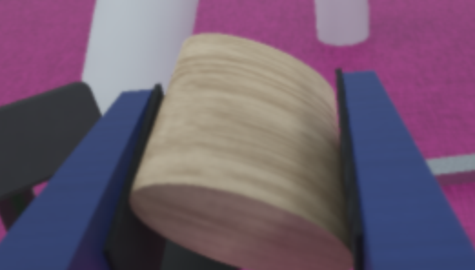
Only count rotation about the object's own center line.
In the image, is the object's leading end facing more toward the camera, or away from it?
Away

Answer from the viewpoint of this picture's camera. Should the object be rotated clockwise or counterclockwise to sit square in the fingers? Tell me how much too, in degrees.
30° counterclockwise

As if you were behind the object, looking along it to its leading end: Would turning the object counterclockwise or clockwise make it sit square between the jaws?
Counterclockwise

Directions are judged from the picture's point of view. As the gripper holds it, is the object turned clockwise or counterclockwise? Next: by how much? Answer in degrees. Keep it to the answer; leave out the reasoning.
30° clockwise
